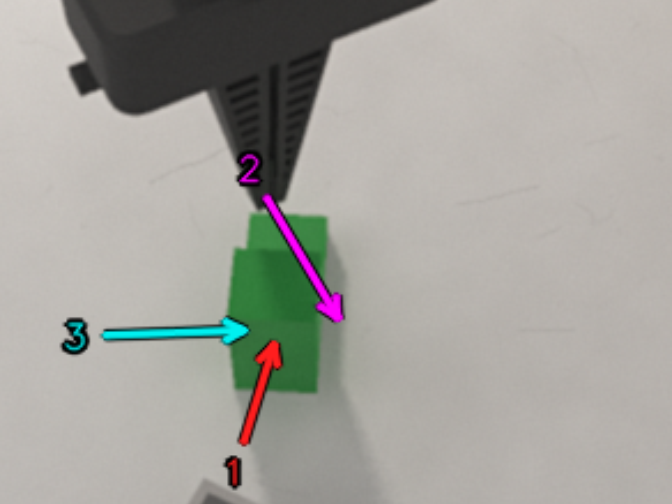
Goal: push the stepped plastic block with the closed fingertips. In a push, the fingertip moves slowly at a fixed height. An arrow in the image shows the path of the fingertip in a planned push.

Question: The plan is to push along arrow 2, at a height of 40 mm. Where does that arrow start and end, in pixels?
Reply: From (266, 197) to (337, 317)

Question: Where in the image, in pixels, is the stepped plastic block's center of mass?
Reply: (278, 309)

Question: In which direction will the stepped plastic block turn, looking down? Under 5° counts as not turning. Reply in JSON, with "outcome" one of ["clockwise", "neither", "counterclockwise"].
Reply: {"outcome": "clockwise"}
